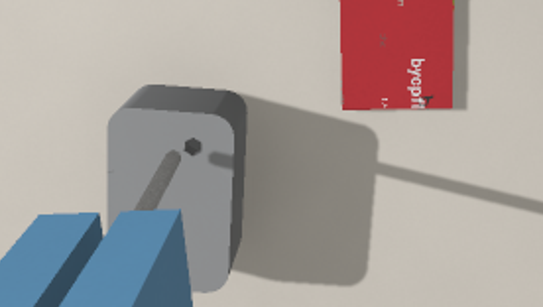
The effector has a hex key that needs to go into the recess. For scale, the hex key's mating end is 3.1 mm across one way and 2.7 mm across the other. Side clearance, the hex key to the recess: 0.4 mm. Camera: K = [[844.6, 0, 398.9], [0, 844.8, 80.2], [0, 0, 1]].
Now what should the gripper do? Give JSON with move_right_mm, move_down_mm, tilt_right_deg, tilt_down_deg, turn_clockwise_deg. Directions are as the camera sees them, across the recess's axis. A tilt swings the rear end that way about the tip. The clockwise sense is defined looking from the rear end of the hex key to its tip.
{"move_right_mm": 2.9, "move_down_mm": -0.5, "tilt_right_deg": -3, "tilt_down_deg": 1, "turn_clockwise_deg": 7}
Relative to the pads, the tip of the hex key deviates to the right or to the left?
Left
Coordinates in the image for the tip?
(173, 156)
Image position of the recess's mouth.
(193, 147)
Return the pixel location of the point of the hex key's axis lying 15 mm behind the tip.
(158, 185)
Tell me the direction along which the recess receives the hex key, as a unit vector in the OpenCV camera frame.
[-0.02, -0.26, 0.96]
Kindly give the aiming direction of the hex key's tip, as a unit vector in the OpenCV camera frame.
[-0.08, -0.25, 0.97]
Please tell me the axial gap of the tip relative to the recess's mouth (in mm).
4.2
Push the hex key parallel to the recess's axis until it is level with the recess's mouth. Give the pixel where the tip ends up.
(178, 149)
